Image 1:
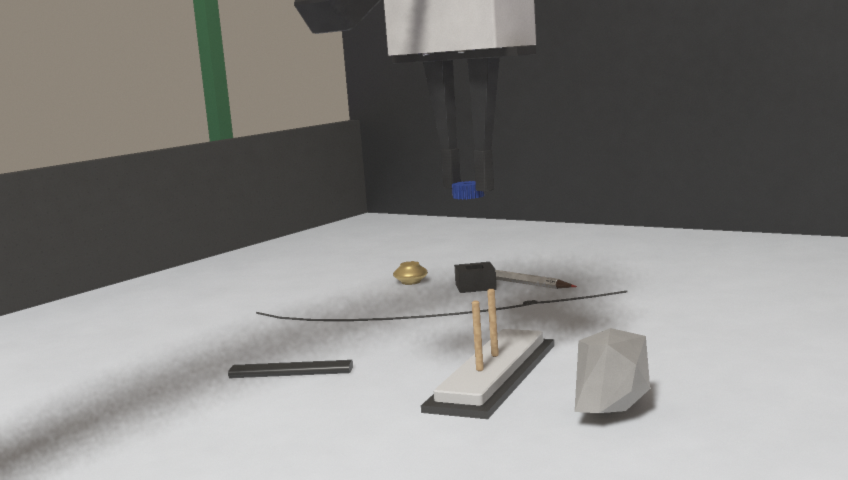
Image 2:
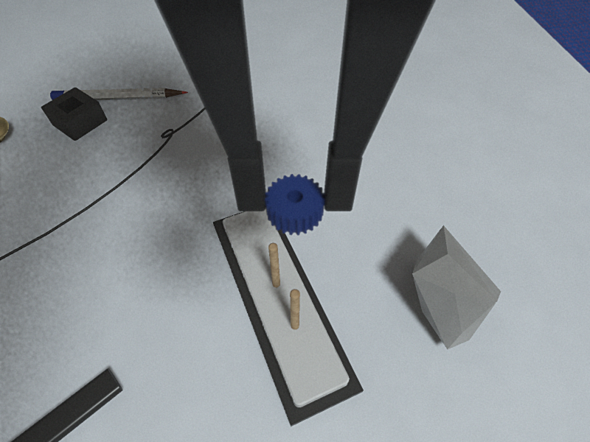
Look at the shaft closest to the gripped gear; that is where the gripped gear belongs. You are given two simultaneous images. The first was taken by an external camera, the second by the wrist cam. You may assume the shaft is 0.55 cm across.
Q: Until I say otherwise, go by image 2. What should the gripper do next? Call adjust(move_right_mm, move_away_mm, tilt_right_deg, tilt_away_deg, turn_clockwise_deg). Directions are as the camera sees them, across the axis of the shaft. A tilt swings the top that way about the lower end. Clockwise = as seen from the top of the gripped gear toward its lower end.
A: adjust(0.0, 0.0, 0, 0, 0)
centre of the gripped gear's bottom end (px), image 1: (468, 196)
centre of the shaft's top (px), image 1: (475, 301)
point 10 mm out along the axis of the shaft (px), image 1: (474, 287)
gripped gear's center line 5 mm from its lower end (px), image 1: (468, 189)
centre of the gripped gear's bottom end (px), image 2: (295, 211)
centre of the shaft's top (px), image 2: (295, 292)
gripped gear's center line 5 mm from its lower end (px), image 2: (295, 203)
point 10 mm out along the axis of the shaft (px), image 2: (295, 284)
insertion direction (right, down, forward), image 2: [0.00, 0.57, 0.82]
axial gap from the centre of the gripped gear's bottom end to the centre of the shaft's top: 75 mm
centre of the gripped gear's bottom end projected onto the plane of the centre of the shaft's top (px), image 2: (295, 292)
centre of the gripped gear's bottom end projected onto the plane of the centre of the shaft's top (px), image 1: (475, 301)
